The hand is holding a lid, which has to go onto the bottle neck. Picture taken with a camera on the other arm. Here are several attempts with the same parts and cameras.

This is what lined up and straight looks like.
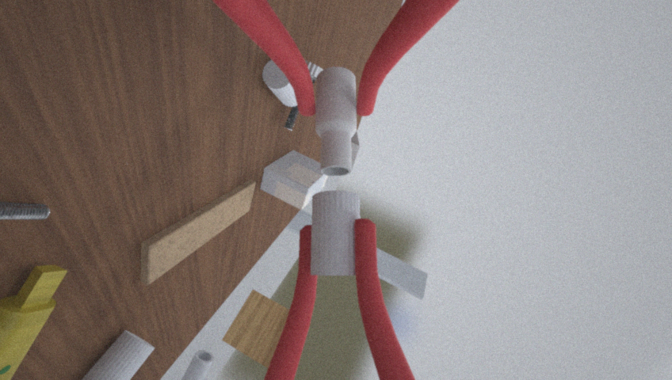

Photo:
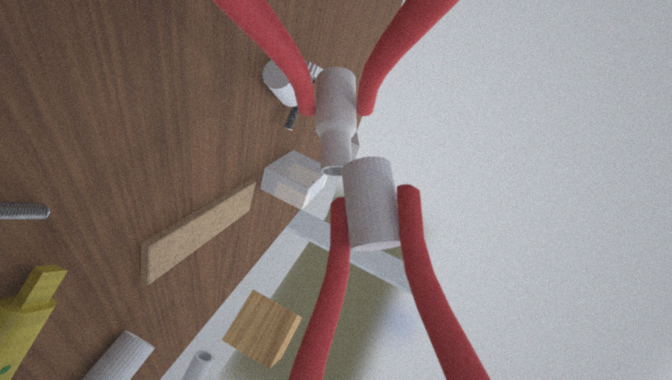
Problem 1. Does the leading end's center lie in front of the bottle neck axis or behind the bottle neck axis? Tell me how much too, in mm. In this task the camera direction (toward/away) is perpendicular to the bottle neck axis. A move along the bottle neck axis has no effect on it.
8 mm in front
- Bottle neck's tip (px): [335, 171]

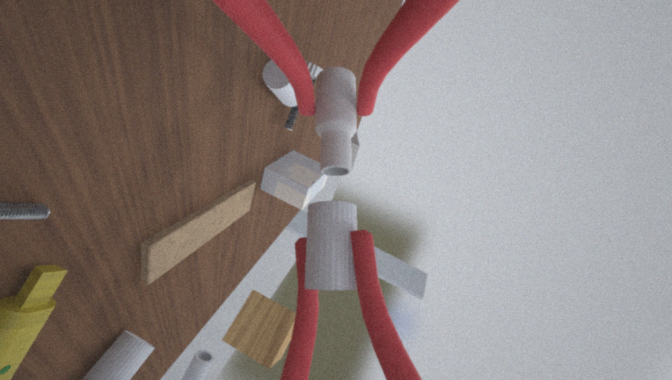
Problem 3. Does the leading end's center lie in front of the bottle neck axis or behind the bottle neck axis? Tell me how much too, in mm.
3 mm in front
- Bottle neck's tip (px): [335, 171]

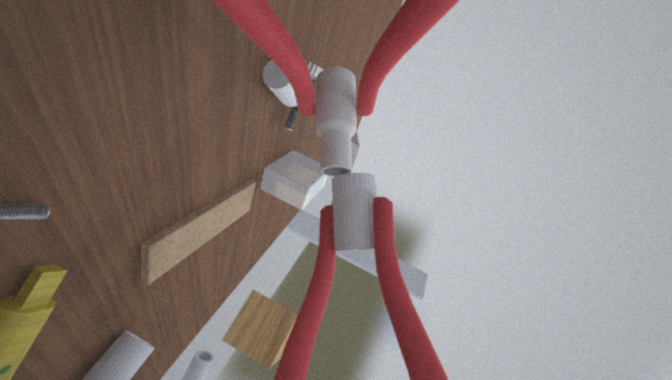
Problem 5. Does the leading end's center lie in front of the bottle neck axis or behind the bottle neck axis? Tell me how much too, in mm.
6 mm behind
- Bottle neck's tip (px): [335, 171]

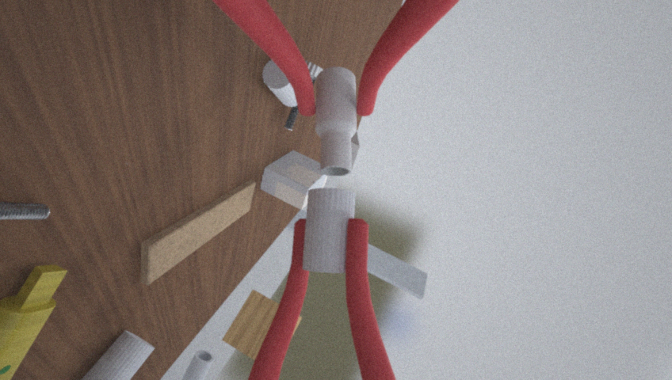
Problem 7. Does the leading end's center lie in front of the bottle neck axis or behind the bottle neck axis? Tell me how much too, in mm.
1 mm in front
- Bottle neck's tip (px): [335, 171]
